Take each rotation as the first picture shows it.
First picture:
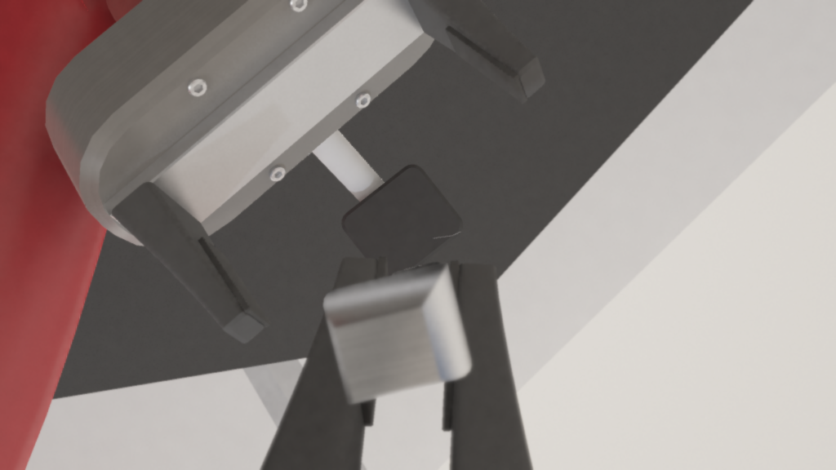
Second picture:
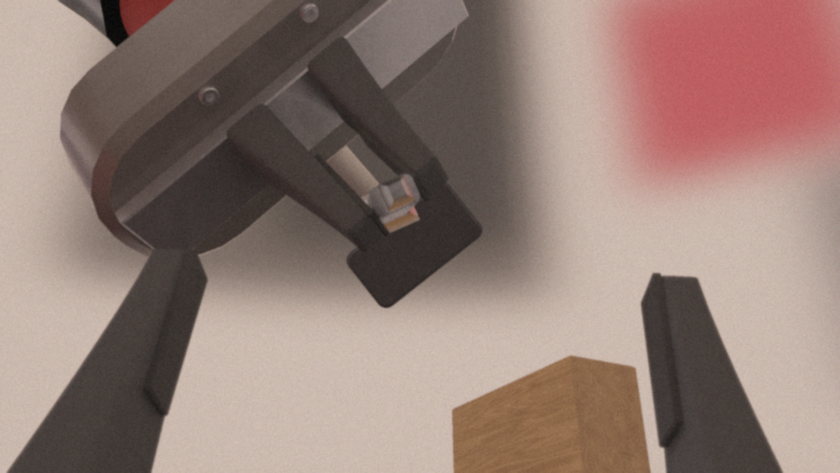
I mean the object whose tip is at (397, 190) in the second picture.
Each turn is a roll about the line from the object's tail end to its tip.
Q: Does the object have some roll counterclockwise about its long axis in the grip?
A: yes
